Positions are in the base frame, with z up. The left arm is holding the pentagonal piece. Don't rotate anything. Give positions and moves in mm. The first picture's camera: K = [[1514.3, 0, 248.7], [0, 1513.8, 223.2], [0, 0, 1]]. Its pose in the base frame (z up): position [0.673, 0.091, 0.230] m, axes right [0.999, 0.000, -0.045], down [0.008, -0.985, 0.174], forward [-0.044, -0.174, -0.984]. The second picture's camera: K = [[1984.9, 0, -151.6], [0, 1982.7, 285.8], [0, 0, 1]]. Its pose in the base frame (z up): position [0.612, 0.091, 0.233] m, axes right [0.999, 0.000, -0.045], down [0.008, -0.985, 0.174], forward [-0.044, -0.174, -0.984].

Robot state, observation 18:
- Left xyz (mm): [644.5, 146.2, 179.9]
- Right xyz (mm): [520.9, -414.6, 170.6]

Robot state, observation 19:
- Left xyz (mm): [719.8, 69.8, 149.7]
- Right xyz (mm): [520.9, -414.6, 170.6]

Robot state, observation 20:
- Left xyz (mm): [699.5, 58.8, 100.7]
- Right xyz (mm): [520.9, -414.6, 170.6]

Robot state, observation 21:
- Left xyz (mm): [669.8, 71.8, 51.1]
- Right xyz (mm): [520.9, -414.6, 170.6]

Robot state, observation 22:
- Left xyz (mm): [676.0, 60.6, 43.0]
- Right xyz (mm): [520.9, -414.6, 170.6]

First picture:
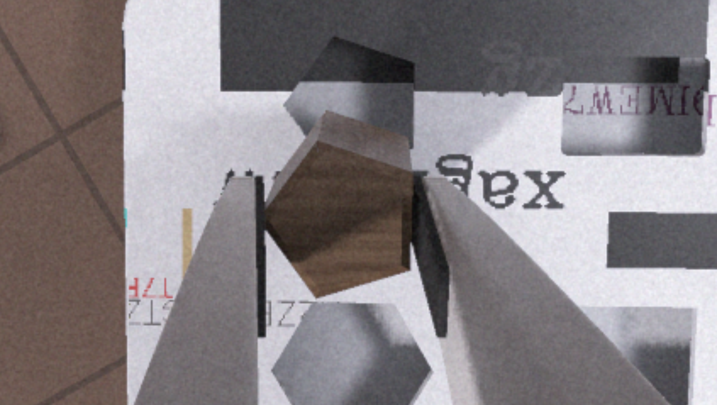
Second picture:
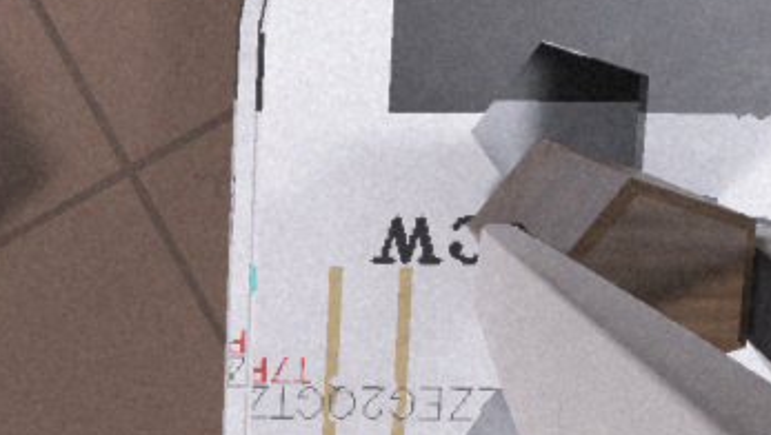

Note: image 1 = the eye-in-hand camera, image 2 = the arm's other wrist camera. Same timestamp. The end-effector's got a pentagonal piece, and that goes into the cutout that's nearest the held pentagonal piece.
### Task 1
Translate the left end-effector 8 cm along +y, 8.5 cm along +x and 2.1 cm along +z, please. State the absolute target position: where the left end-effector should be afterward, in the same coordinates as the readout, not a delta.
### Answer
[761.0, 140.6, 64.0]
